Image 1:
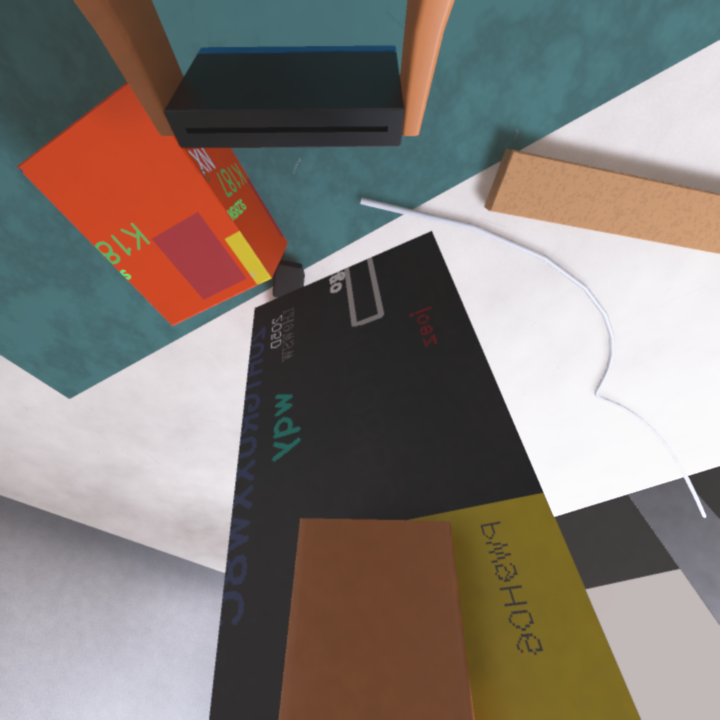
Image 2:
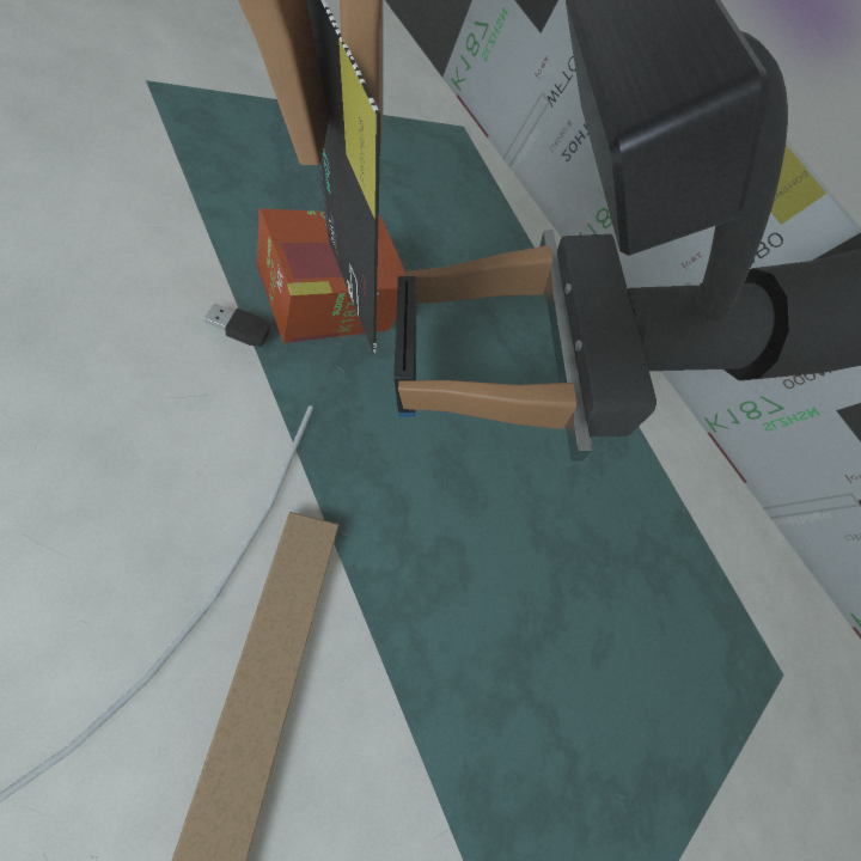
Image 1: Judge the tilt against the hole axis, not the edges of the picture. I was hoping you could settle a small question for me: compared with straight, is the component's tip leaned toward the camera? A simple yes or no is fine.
No
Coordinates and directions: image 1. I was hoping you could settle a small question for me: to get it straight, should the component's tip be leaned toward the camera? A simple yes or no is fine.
Yes
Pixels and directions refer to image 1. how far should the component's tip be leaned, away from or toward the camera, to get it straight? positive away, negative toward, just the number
-8°
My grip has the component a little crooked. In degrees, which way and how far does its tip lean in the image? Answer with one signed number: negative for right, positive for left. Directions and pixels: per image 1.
5°
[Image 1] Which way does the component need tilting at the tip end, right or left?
Right
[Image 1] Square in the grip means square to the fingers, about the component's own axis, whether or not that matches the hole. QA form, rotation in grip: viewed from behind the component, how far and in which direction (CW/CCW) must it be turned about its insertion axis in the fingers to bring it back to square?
22° CW
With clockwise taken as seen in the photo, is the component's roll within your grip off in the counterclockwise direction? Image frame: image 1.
Yes
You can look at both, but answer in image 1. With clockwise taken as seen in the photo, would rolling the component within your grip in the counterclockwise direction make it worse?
Yes
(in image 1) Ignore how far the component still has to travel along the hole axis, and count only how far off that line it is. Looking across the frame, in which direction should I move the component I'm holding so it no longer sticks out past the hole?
To the left.
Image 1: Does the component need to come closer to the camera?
Yes.
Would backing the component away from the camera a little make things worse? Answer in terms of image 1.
Yes
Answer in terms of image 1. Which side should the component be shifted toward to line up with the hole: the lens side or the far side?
the lens side
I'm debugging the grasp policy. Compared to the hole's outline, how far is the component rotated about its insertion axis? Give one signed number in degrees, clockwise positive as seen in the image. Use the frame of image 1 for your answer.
-23°
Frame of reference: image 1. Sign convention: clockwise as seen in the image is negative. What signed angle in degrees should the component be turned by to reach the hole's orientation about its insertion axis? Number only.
-23
